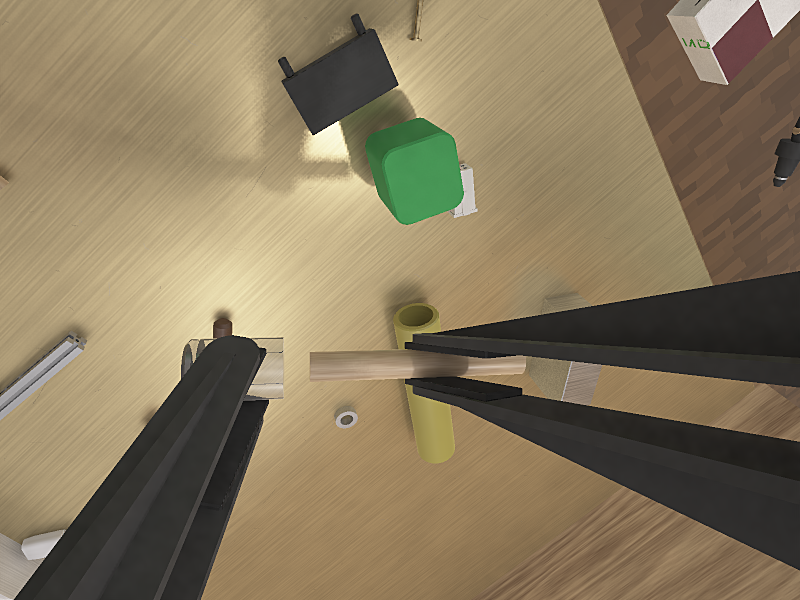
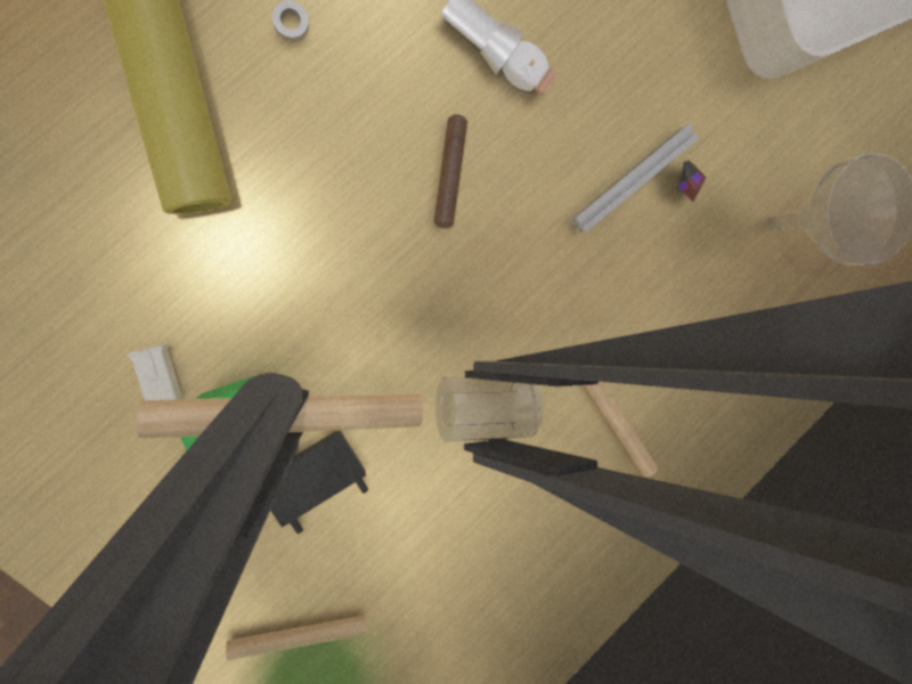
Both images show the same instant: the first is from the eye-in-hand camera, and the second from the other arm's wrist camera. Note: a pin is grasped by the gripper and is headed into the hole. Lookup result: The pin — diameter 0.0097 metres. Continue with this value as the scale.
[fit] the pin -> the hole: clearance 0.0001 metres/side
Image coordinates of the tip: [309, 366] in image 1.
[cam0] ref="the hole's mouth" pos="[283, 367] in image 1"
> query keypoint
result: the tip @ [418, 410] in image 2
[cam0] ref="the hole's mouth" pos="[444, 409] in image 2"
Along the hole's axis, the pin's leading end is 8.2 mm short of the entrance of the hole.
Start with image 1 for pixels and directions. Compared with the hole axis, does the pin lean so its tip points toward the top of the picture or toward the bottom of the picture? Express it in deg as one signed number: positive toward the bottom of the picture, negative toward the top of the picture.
0.0
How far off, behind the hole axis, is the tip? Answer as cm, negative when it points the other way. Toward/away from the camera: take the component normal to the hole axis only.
0.0
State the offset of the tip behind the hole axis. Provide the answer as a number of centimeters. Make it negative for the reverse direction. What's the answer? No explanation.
0.0
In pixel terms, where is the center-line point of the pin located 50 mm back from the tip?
[456, 362]
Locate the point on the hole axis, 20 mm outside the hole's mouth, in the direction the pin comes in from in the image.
[346, 365]
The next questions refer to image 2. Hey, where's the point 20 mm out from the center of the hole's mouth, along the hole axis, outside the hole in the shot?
[379, 411]
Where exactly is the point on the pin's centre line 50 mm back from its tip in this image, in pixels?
[239, 416]
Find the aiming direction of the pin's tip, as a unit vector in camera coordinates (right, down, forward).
[0.94, 0.01, 0.33]
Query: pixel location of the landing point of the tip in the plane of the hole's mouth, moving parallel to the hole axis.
[444, 409]
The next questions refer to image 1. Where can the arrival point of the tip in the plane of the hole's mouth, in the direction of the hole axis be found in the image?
[283, 367]
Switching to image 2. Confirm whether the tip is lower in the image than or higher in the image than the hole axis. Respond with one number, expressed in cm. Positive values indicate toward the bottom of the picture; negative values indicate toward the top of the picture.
0.0
